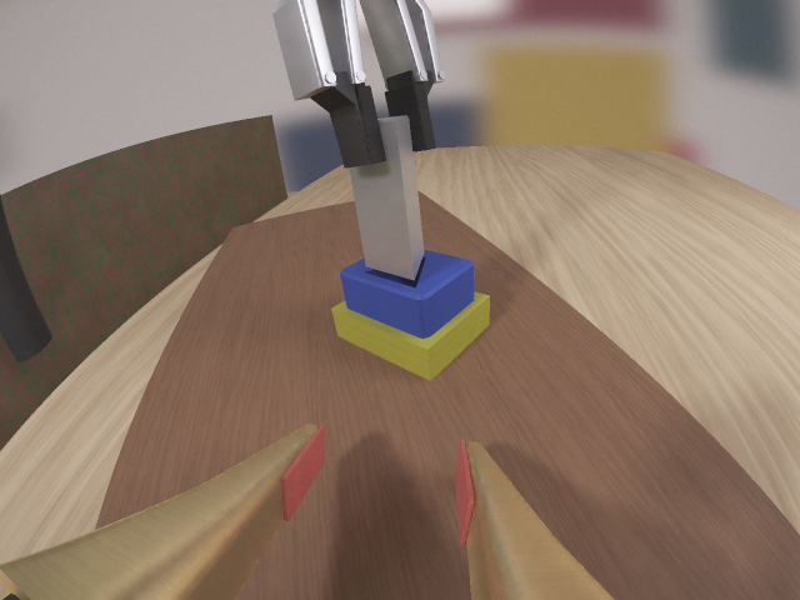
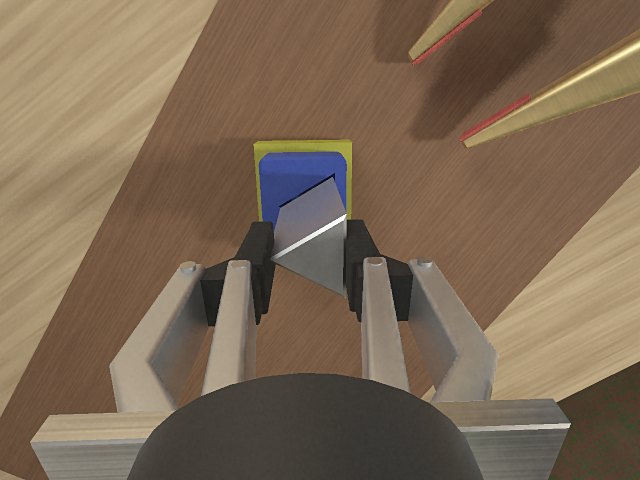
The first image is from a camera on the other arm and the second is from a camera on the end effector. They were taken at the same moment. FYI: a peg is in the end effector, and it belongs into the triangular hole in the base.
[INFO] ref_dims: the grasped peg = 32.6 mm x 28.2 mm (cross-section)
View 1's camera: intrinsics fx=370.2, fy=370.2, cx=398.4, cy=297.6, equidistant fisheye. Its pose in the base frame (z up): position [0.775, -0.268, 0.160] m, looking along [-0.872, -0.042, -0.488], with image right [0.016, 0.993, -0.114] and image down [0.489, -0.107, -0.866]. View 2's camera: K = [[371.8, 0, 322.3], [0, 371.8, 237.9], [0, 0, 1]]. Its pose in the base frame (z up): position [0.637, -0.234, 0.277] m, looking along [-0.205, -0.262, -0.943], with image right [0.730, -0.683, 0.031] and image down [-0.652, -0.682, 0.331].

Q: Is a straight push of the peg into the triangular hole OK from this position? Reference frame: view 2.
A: Yes. It's lined up and straight, so push it straight in.
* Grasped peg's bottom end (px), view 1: [401, 267]
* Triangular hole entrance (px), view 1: [401, 271]
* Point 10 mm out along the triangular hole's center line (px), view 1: [399, 253]
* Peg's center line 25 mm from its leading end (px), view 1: [395, 221]
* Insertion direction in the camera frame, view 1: [0.11, 0.87, 0.49]
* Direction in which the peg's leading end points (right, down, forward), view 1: [0.12, 0.86, 0.49]
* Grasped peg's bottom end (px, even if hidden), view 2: [315, 206]
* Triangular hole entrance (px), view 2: [316, 205]
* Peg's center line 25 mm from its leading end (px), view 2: [316, 219]
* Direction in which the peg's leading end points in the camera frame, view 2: [-0.04, -0.33, 0.94]
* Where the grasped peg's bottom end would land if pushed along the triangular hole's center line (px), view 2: [315, 205]
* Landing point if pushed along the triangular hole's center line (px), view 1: [402, 271]
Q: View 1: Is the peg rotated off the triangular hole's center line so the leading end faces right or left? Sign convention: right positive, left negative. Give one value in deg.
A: 0
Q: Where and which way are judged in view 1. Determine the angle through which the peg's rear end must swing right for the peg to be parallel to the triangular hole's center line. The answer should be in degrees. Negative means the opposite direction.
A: 0
